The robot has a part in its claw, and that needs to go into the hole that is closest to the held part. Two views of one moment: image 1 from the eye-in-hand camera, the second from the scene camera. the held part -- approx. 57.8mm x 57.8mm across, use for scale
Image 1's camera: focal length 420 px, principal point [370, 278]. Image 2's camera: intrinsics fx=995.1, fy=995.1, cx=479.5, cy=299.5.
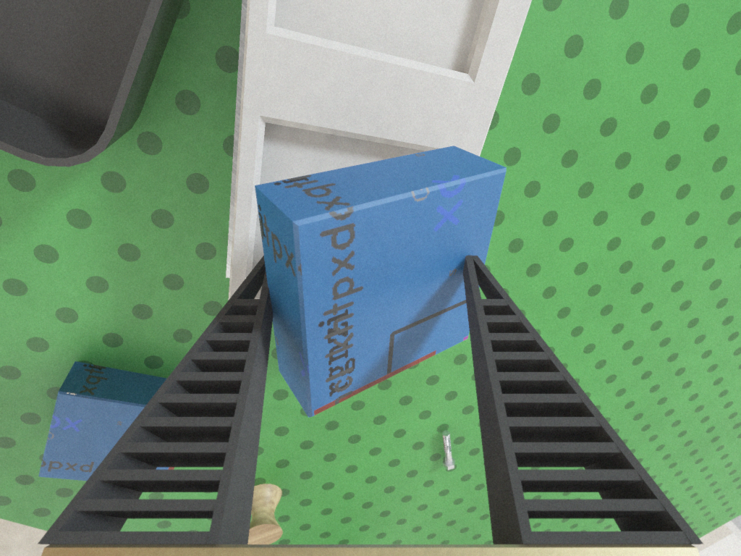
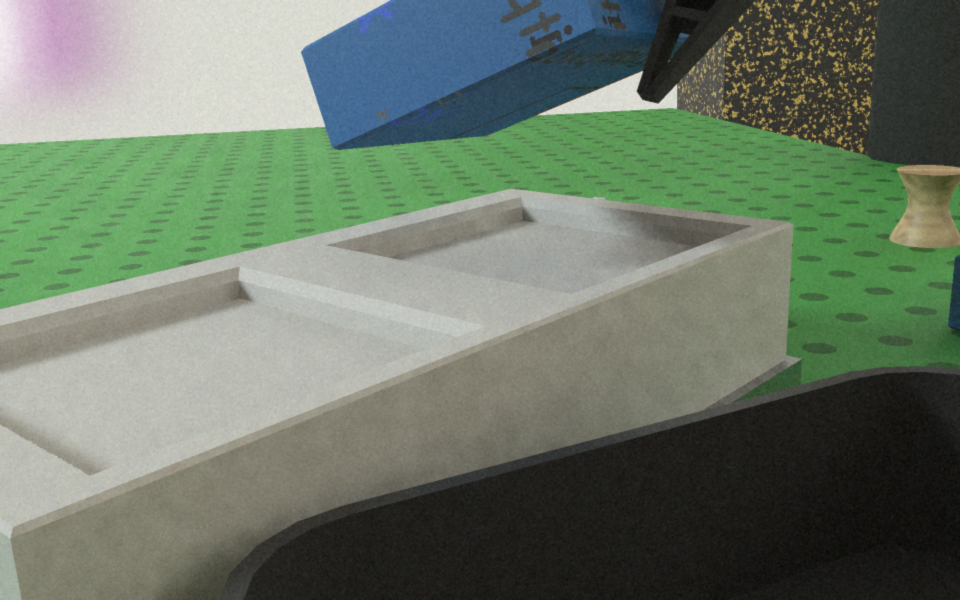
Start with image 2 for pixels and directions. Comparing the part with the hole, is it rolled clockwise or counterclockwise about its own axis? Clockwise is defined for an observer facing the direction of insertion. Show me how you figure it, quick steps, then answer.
Across its leading end, its midline runs from [421, 142] to [658, 39]
Matched to the hole, that would run from [438, 139] to [643, 40]
So it's rolled about 12° counterclockwise
So: Counterclockwise
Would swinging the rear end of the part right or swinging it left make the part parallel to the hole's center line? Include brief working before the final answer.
Leading end at [530, 94]
10 mm back along its center line: [515, 46]
If it were straight, that would be at [529, 43]
The difference has a component of 14.7 px left
At about 5.08 px/mm, that's 14.7 / 5.08 = 2.9 mm
Its rear end leans asin(2.9 / 10) = 17° that way, so its leading end points right
So: Right
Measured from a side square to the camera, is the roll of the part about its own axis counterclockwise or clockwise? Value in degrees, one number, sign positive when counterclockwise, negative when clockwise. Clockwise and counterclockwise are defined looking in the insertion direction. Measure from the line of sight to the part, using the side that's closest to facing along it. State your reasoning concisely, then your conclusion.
Across its leading end, its midline runs from [421, 142] to [658, 39]
Square to the camera, that would run from [397, 140] to [667, 47]
So it's rolled about 26° clockwise
So: -26
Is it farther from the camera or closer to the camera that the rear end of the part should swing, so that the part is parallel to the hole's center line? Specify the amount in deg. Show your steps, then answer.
If it were straight, the part would be seen about 85° from end-on
It's seen about 99° from end-on
Its rear end leans 99 - 85 = 14° farther from the camera, so its leading end points closer to the camera
So: Closer, 14 degrees
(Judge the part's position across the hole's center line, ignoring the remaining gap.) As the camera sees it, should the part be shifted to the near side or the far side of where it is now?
the far side
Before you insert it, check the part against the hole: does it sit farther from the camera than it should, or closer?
Closer
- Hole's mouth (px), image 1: [344, 226]
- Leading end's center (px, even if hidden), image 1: [362, 260]
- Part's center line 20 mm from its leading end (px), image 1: [405, 296]
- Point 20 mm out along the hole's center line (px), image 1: [355, 253]
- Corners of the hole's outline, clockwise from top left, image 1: [265, 123], [446, 156], [402, 302], [250, 292]
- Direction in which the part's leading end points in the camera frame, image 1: [-0.55, -0.50, 0.67]
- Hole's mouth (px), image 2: [541, 235]
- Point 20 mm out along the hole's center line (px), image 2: [539, 139]
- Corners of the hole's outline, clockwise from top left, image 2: [339, 244], [522, 198], [739, 226], [569, 289]
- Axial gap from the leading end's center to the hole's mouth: 29.0 mm
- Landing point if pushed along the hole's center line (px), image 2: [533, 237]
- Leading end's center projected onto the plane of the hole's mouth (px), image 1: [346, 220]
